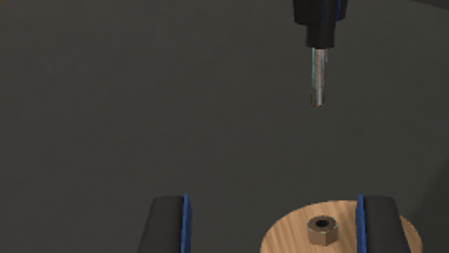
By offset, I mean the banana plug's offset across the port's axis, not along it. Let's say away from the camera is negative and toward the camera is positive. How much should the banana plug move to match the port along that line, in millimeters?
+2 mm
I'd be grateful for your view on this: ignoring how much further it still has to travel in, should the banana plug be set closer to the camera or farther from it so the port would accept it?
closer
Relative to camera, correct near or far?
Near
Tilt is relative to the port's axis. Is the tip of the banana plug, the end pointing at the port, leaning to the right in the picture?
No
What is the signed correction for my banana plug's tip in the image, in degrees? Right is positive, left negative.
5°
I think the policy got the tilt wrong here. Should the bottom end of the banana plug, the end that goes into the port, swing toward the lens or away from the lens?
away
